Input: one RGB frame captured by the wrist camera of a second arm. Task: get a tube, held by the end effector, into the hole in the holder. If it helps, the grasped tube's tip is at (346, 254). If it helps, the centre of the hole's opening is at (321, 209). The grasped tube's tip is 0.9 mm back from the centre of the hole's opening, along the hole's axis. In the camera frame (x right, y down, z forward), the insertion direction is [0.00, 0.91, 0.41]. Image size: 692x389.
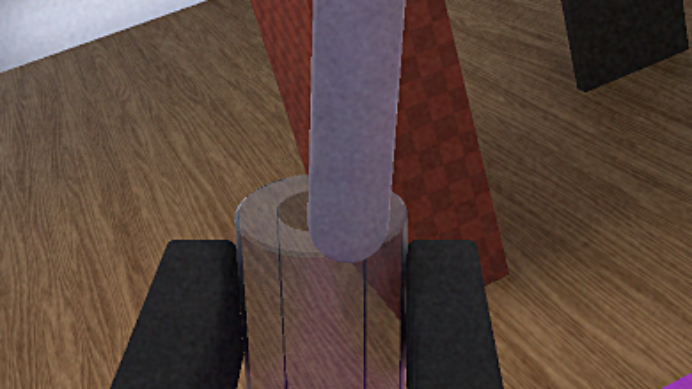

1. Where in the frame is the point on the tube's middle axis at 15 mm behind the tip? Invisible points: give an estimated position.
(353, 124)
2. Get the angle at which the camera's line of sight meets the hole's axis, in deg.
62
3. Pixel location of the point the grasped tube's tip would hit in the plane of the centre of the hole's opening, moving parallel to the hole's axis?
(346, 262)
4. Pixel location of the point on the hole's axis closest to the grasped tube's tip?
(321, 202)
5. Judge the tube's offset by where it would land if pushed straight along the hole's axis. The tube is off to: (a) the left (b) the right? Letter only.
b
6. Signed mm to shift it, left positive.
2.6 mm
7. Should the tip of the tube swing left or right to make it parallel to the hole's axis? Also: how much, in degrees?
3° right
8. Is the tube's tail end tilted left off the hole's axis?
no
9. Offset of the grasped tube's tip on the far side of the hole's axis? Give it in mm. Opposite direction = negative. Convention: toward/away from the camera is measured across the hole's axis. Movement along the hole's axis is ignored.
-11.3
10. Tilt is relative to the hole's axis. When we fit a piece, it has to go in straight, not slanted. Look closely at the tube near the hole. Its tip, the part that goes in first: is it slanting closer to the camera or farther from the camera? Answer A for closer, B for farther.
B
